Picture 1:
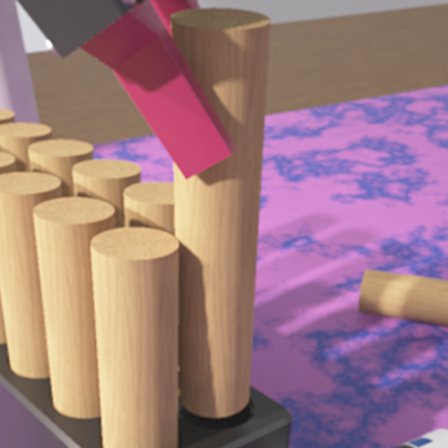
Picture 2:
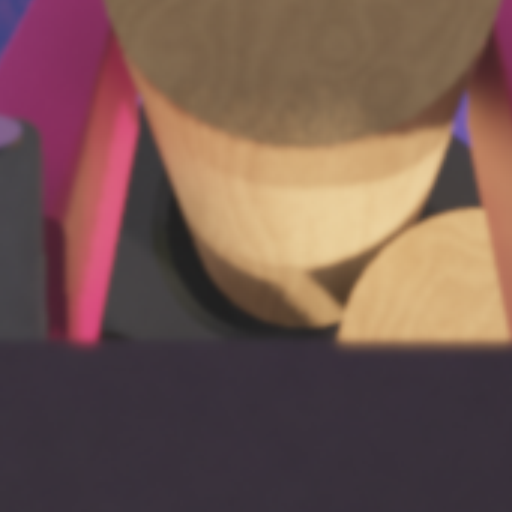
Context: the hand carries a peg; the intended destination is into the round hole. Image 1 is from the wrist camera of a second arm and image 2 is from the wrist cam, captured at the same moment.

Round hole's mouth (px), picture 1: (216, 406)
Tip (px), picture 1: (214, 394)
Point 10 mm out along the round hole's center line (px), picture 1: (217, 384)
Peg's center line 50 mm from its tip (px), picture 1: (216, 272)
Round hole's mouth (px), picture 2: (269, 221)
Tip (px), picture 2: (302, 213)
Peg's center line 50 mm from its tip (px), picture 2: (302, 140)
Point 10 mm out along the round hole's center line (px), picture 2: (259, 209)
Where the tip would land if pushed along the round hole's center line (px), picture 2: (309, 222)
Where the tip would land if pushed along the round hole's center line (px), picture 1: (213, 413)
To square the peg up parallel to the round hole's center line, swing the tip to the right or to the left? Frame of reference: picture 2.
Right
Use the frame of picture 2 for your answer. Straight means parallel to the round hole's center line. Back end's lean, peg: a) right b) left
a
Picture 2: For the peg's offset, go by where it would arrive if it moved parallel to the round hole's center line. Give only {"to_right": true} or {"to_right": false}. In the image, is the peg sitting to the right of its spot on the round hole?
{"to_right": true}
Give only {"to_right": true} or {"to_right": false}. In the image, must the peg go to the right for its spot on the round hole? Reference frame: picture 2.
{"to_right": false}
